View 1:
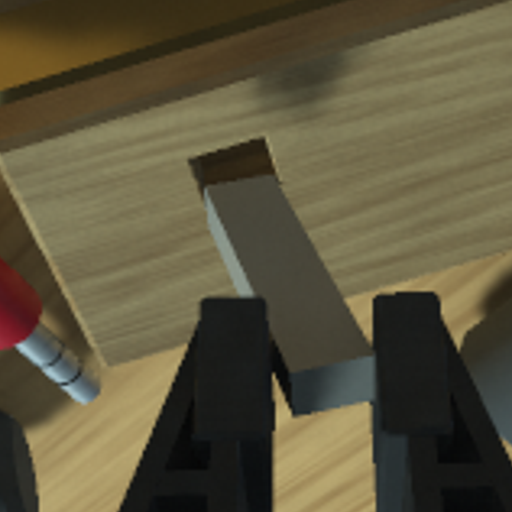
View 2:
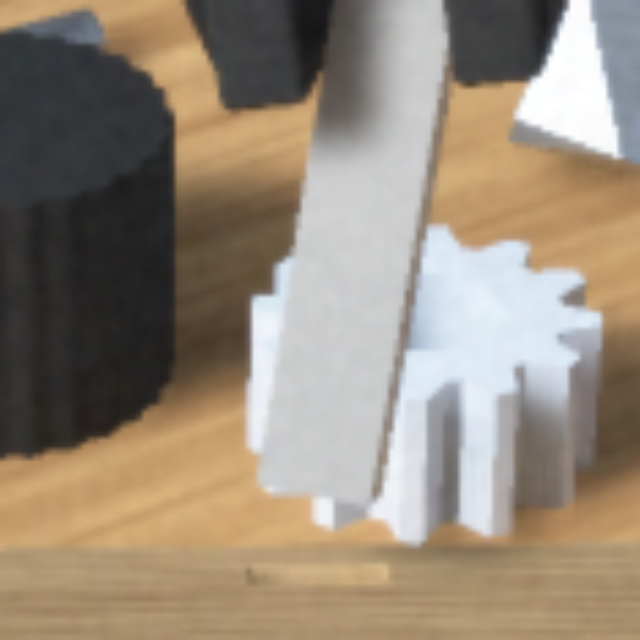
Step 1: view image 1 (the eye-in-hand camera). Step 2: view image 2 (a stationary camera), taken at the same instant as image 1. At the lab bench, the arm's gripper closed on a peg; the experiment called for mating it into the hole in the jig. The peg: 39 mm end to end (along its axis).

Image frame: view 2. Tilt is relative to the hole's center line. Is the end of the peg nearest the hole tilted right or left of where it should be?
left
